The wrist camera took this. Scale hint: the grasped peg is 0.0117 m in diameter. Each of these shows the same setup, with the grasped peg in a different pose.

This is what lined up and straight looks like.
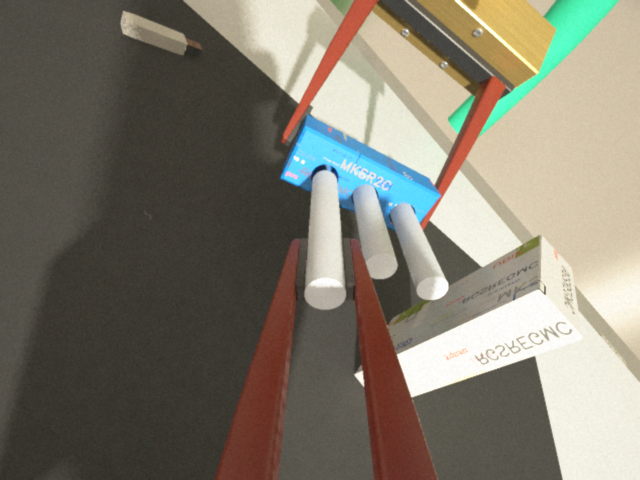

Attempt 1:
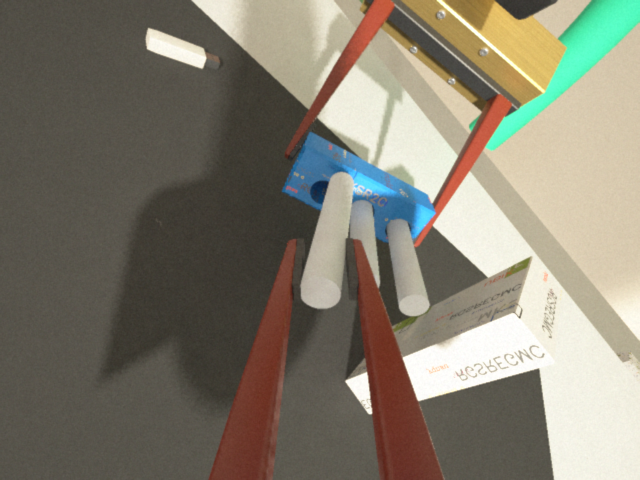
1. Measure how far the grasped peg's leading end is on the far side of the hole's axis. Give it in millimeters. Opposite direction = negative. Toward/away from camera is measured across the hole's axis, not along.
-10.2

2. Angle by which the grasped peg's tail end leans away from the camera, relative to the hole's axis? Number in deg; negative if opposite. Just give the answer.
-0.4

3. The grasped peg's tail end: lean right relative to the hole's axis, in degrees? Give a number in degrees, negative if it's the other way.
-2.9

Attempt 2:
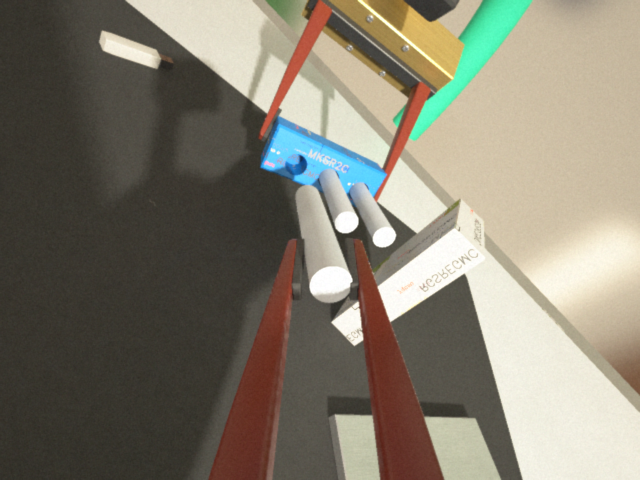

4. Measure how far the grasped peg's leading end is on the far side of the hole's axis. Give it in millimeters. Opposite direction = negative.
-1.4

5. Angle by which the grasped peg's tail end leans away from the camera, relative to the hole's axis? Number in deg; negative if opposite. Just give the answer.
-6.6

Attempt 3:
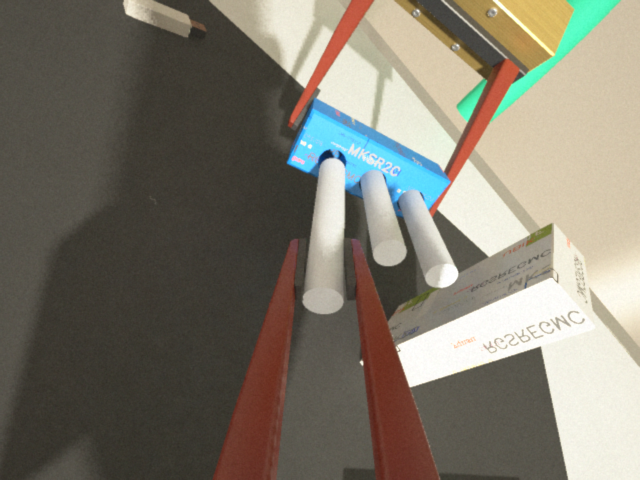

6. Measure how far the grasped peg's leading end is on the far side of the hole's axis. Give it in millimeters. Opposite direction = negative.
+0.7

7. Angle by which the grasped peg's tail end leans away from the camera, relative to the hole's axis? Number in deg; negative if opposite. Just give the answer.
+4.7

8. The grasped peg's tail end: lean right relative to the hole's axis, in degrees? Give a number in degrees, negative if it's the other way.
-2.3
